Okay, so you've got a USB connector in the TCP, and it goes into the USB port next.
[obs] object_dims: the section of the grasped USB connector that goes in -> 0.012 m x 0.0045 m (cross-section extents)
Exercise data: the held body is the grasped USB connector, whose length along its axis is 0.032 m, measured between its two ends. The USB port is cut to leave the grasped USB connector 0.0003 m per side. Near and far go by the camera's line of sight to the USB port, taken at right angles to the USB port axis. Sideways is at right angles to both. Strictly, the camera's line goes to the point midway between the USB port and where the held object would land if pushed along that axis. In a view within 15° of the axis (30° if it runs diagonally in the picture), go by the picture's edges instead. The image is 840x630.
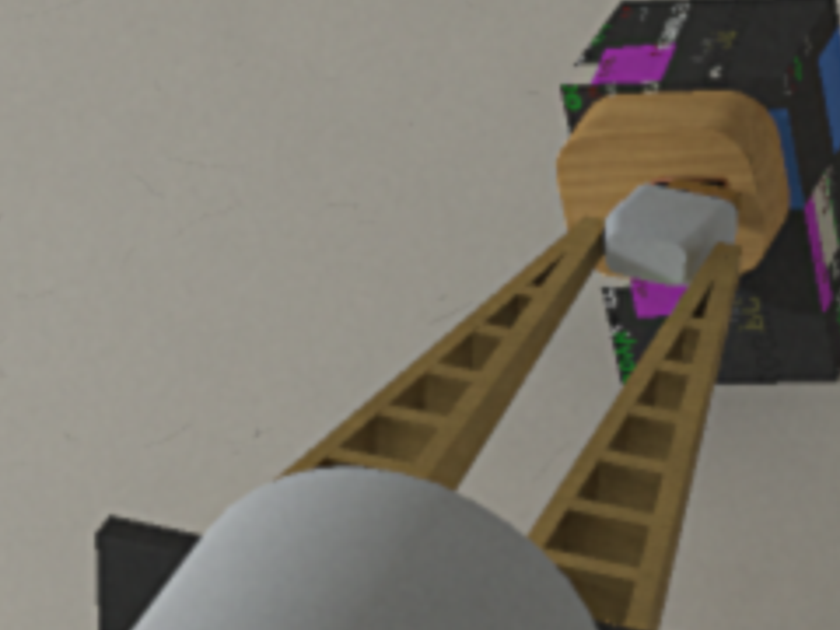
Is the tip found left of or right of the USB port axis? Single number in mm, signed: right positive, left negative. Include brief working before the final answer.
Tip at [706, 196], USB port at [691, 194]
Gap along the axis ≈ 0.6 mm
Pushed straight in, it lands at [707, 194]
Its miss has a component of 13.9 px right
Scale that way ≈ 5.93 px/mm
Offset = 13.9 / 5.93 = 2.3 mm
=> 2.3
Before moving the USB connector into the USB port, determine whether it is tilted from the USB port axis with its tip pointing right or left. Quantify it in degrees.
Right, 5 degrees
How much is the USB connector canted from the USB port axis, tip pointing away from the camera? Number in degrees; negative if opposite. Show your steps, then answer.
If it were straight, the USB connector would be seen about 32° from end-on
It's seen about 26° from end-on
Its back end leans 32 - 26 = 6° toward the camera, so its tip points away from the camera
=> 6
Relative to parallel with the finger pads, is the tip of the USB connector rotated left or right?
Right
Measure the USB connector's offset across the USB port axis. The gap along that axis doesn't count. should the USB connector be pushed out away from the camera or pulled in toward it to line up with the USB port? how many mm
pushed out away from the camera, 1.8 mm
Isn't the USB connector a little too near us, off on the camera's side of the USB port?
Yes
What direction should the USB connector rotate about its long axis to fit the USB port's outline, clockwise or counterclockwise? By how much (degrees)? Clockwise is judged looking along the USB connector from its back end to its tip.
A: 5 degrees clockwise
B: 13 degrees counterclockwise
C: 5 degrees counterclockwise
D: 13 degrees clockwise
B
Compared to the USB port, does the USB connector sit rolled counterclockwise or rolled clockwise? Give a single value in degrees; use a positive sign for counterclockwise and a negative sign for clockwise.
-13
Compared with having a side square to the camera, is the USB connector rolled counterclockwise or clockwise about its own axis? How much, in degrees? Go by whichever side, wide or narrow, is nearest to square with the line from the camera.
Counterclockwise, 36 degrees
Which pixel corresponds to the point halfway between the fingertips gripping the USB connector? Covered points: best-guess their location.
[662, 244]
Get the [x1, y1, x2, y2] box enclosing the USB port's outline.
[654, 180, 729, 208]
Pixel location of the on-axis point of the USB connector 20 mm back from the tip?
[669, 234]
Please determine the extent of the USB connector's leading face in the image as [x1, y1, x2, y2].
[672, 177, 742, 215]
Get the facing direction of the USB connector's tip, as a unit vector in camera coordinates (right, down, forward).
[0.31, -0.32, 0.90]
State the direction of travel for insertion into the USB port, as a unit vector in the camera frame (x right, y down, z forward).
[0.28, -0.46, 0.84]
